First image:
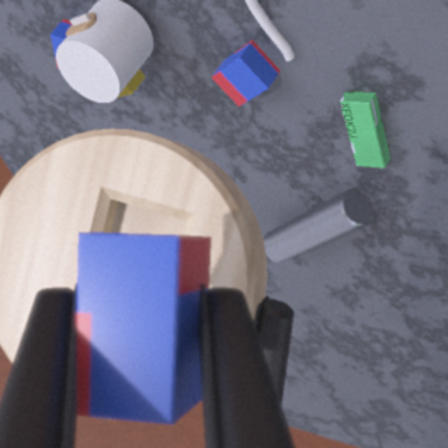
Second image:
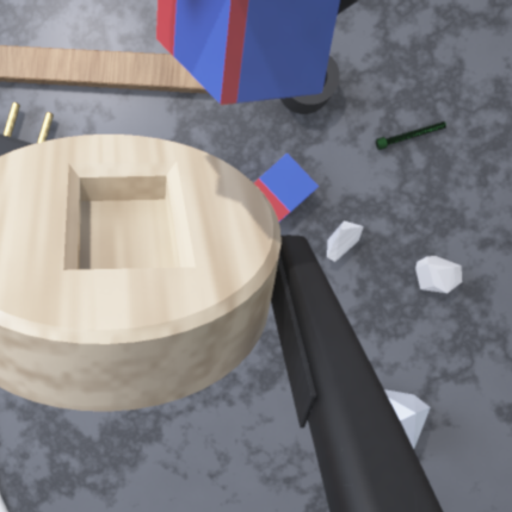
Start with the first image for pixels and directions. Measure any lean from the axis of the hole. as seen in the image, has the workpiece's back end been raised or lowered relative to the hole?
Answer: it's been raised.

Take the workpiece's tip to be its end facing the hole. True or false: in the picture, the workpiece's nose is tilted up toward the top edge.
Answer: False

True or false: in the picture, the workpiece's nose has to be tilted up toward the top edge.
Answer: True

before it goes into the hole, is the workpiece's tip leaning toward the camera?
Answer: no

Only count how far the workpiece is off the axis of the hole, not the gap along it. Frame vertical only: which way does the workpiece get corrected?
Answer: Toward the top

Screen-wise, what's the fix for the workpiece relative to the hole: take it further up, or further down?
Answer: Take it further up on the screen.

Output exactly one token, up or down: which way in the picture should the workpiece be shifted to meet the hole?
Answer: up

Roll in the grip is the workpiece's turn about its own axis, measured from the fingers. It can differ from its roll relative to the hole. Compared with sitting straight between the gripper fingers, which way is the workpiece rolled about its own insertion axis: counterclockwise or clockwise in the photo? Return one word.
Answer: clockwise

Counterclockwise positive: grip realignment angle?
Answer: +2°

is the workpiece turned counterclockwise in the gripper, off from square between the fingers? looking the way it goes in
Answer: no

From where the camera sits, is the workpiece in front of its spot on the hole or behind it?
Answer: in front

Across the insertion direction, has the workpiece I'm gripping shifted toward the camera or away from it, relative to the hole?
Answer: It has shifted toward the camera.

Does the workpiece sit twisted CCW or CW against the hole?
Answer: It sits twisted 14° CCW.
